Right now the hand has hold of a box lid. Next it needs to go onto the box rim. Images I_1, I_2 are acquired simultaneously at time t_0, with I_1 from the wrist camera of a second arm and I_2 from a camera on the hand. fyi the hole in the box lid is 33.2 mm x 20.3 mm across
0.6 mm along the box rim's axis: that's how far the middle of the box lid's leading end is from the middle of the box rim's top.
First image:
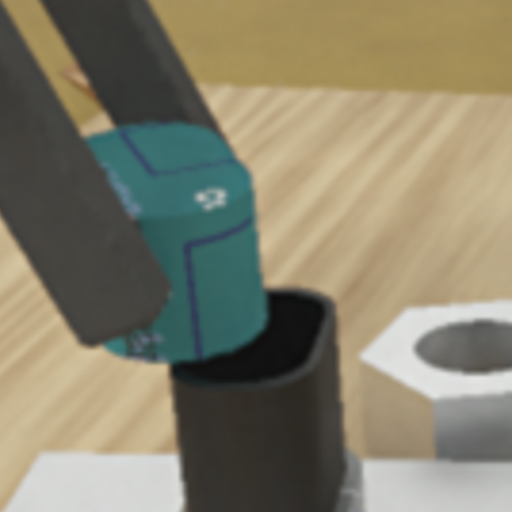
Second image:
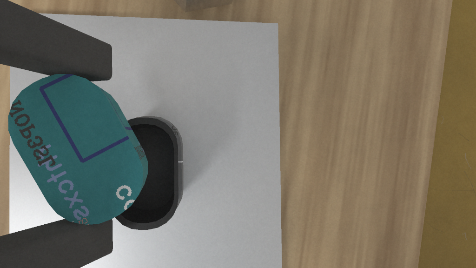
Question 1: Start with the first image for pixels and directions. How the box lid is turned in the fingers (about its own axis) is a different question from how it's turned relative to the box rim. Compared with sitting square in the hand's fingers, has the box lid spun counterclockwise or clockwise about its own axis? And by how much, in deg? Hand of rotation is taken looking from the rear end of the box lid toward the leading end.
Counterclockwise, 28°
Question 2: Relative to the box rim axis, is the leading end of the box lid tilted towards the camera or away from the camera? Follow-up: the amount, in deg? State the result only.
Away, 2°
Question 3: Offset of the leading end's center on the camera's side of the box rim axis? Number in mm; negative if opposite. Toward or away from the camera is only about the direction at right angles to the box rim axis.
-11.0
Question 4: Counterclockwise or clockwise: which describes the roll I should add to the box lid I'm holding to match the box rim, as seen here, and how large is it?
Clockwise, 28°.
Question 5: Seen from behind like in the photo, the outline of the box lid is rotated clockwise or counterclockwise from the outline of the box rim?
counterclockwise
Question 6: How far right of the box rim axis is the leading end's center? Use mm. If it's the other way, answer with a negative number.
-11.0
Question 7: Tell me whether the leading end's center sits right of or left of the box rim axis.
Left
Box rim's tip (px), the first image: [254, 334]
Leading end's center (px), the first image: [167, 305]
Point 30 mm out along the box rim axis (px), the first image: [235, 112]
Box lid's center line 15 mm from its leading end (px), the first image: [155, 202]
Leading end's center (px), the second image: [94, 146]
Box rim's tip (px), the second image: [144, 173]
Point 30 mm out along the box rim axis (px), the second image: [134, 183]
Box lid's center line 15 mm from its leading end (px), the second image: [82, 148]
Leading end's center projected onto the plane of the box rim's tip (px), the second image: [95, 146]
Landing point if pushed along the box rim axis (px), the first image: [168, 309]
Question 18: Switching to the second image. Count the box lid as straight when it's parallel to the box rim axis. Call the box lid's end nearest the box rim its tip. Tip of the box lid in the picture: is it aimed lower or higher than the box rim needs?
higher
